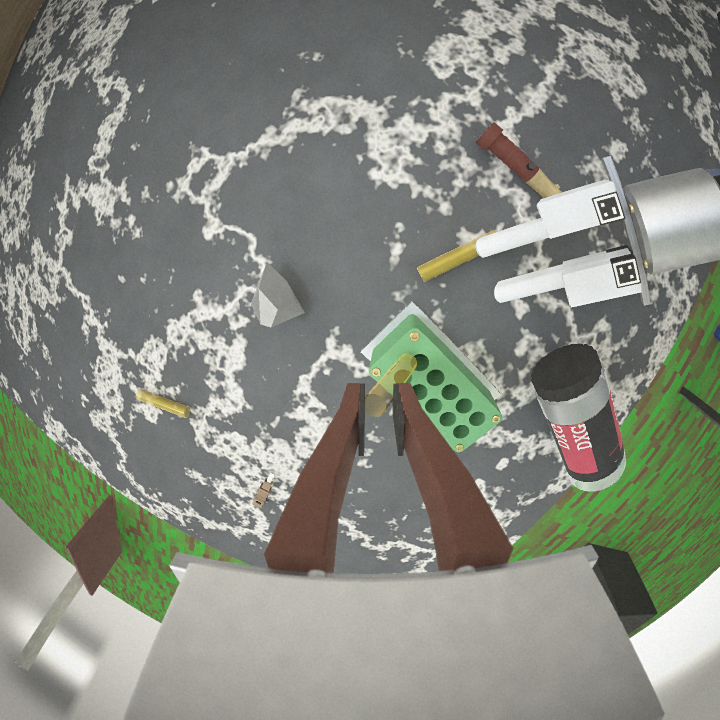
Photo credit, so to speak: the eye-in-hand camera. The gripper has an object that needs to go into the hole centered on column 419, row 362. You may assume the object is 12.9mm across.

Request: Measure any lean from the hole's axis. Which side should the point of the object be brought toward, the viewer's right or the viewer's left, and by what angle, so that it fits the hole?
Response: The viewer's left, 16°
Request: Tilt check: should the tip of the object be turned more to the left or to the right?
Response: left
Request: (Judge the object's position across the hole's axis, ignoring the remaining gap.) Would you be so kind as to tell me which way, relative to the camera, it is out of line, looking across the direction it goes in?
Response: Toward the camera
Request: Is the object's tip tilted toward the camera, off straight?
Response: No.
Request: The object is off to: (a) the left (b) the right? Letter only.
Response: a
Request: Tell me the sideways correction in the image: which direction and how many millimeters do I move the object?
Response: Right, 8 mm
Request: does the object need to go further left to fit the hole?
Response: no
